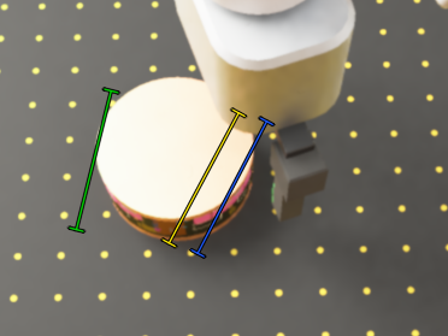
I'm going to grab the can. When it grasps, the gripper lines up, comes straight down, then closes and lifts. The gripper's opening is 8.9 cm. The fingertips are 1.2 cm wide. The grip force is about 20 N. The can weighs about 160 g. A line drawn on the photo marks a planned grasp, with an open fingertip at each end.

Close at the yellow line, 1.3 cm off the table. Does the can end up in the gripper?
Yes.
